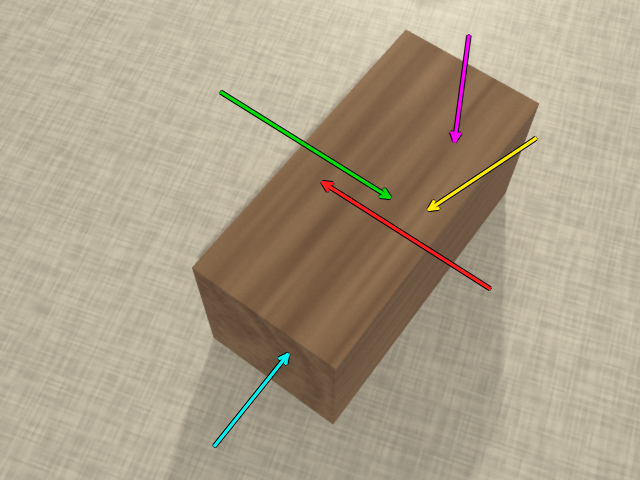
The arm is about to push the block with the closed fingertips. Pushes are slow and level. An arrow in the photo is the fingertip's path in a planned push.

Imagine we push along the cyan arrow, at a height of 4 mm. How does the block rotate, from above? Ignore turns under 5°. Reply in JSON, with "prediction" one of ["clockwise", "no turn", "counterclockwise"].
{"prediction": "no turn"}
